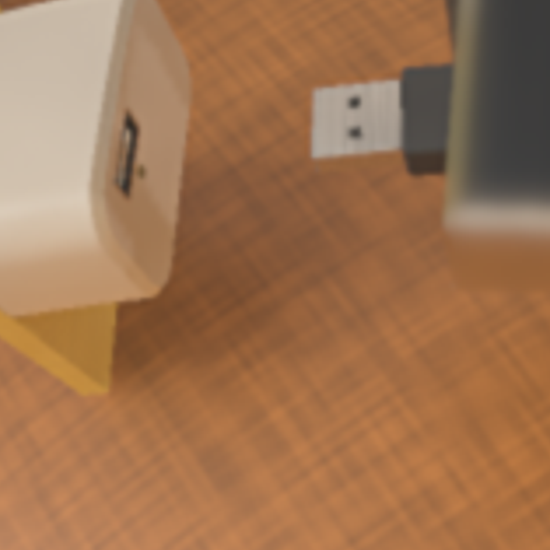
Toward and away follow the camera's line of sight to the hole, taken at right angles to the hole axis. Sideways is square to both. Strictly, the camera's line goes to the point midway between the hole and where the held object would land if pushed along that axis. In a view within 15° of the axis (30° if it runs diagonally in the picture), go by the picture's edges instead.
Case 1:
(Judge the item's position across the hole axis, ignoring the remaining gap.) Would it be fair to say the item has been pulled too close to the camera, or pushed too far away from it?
pushed
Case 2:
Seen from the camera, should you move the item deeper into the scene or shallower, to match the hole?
Shallower
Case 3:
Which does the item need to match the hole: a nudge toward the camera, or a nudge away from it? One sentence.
It needs a nudge toward the camera.
